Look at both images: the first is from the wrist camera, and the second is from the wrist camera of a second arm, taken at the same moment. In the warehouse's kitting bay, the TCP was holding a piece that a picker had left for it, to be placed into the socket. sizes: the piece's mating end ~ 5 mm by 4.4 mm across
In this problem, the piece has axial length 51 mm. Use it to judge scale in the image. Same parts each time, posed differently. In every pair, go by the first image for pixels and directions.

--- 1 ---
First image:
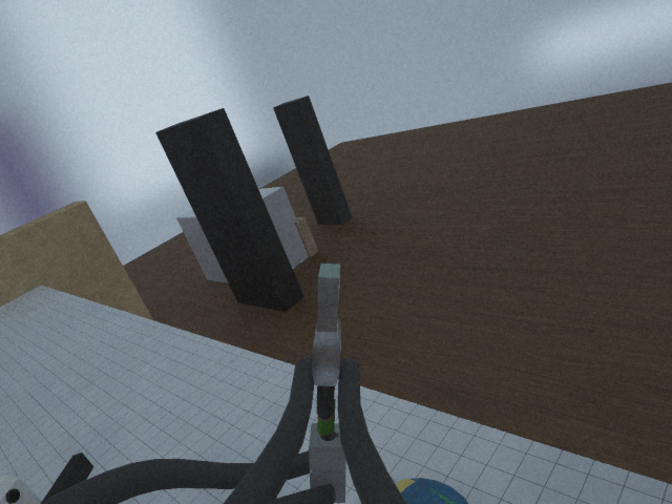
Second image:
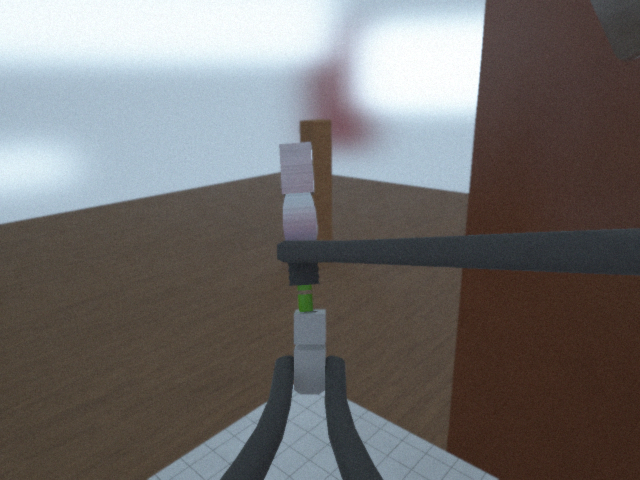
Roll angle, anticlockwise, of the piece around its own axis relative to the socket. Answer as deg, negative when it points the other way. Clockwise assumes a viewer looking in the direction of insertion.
-1
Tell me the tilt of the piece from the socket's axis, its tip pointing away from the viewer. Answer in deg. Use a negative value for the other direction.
-4
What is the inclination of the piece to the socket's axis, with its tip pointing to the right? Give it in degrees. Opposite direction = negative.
-2
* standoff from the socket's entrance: 0.3 mm

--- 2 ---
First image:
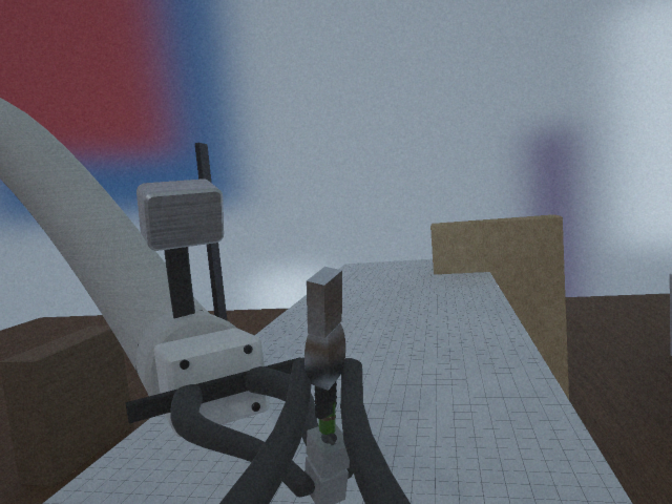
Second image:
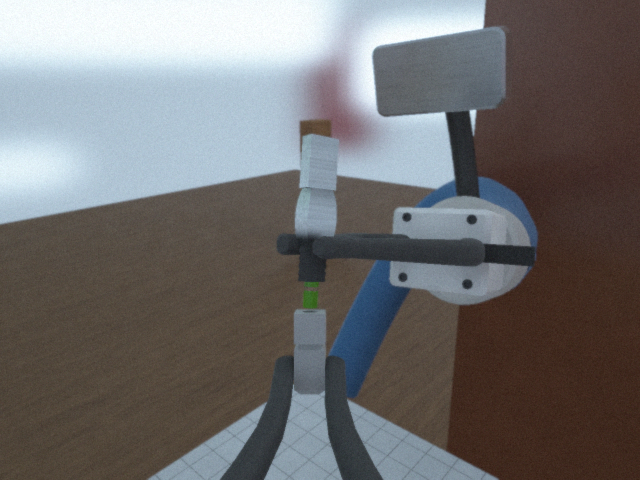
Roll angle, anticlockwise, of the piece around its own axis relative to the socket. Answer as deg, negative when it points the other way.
+33
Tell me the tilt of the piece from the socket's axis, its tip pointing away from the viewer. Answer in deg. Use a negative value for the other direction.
0
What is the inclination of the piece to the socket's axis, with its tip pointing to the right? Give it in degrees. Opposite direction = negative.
+4
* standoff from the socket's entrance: 1.5 mm

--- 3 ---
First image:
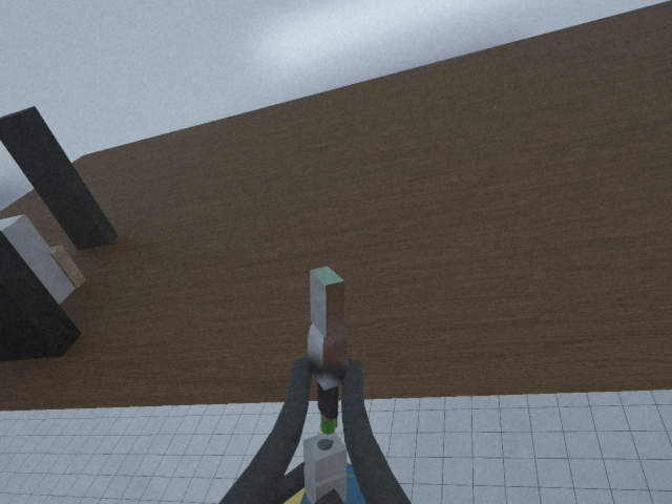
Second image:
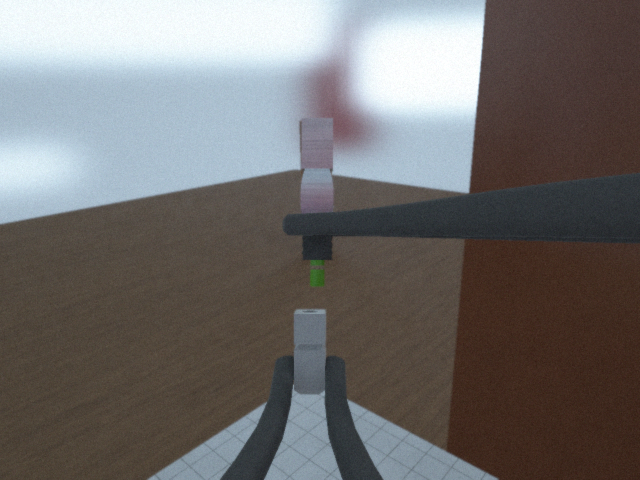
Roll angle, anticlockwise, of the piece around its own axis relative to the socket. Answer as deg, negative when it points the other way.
0
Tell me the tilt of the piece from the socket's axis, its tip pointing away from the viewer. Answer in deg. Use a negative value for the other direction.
0
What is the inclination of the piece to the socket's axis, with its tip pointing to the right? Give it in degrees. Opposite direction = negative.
0
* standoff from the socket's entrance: 7.8 mm

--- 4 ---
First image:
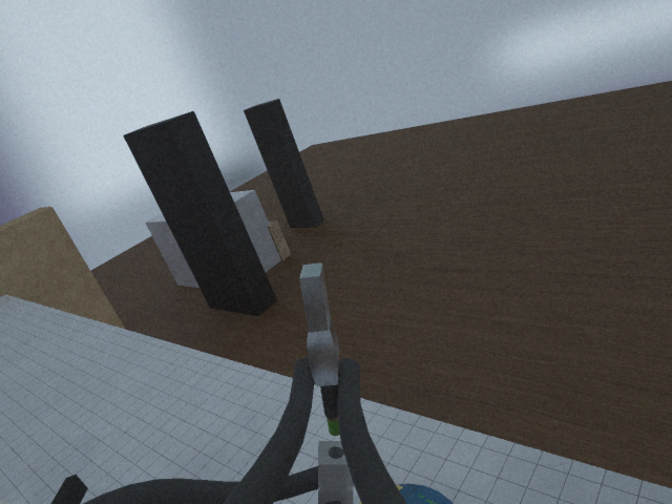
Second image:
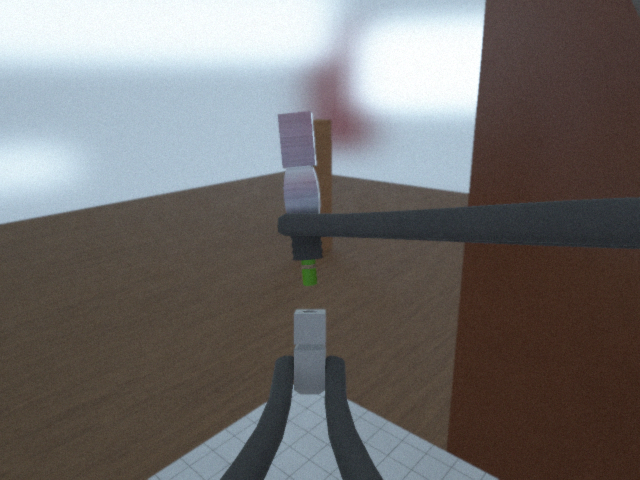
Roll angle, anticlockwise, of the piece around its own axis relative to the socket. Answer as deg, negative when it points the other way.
-3
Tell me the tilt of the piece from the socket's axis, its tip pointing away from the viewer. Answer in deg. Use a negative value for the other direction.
-4
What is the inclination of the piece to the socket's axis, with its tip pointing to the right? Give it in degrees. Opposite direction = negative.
+8
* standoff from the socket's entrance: 8.3 mm

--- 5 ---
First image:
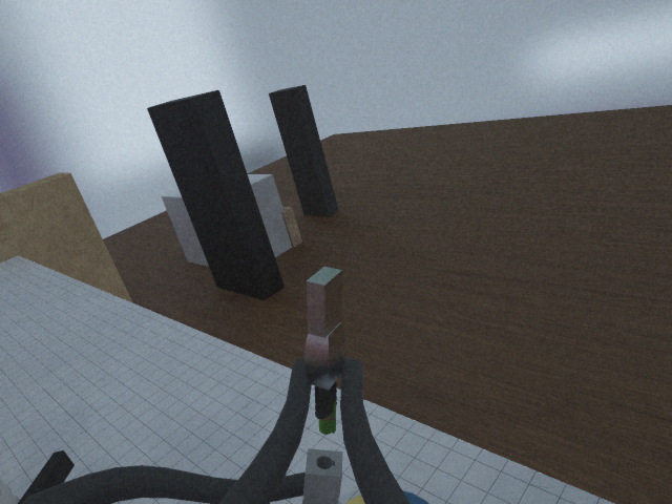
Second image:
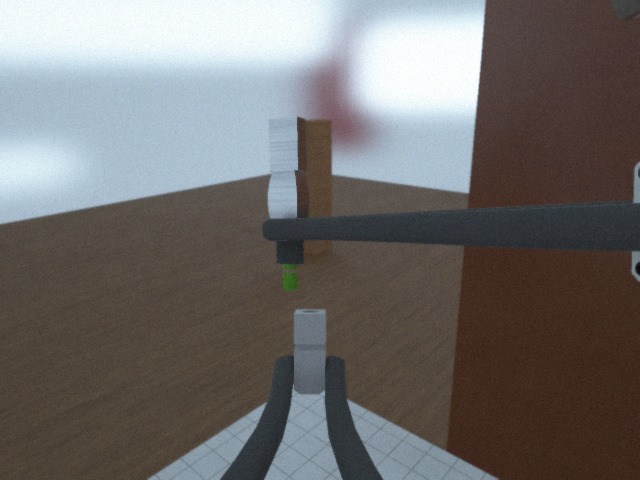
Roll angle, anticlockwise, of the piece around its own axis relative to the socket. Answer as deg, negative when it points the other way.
-25
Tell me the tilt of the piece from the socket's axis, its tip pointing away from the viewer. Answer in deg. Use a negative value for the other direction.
-1
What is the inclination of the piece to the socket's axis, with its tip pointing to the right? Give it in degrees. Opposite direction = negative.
+5
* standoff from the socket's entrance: 6.9 mm
